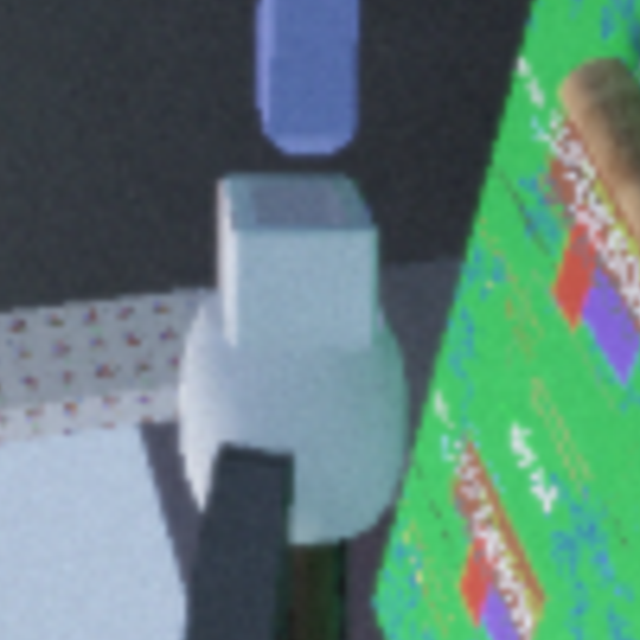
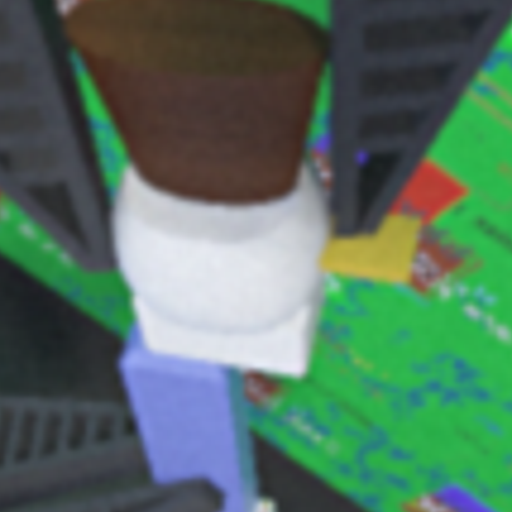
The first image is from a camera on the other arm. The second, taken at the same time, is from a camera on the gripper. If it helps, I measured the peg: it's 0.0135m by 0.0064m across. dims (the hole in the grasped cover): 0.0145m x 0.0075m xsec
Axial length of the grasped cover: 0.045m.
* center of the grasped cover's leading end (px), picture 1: (296,202)
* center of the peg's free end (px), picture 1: (302,137)
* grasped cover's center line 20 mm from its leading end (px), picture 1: (291,430)
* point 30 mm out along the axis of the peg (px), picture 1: (291,498)
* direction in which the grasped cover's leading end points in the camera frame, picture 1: [0.02, -0.99, -0.12]
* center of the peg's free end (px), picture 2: (178,343)
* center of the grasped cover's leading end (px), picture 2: (235,320)
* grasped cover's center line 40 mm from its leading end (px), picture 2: (200,74)
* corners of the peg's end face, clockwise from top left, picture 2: (141,326), (221,339), (215,362), (134,348)
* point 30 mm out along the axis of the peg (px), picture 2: (146,192)
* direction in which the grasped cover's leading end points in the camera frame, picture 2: [0.14, 0.42, 0.90]
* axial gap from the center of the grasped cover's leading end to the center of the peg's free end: 7.3 mm
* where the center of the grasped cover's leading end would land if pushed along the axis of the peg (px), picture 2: (239,351)
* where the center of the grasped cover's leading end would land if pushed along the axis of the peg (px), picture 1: (298,117)
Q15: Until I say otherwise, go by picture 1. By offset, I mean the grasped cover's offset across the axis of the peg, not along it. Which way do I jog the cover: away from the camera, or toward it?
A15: toward
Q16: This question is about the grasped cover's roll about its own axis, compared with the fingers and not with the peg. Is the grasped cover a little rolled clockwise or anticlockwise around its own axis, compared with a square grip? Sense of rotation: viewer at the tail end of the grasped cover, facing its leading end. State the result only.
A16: clockwise
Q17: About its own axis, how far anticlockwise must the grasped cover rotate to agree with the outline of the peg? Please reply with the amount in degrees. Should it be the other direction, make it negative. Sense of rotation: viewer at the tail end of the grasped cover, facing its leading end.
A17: 0
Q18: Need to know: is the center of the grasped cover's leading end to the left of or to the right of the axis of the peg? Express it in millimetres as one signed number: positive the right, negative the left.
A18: -0.4
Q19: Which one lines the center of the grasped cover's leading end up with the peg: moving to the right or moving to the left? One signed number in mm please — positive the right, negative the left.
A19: 0.4
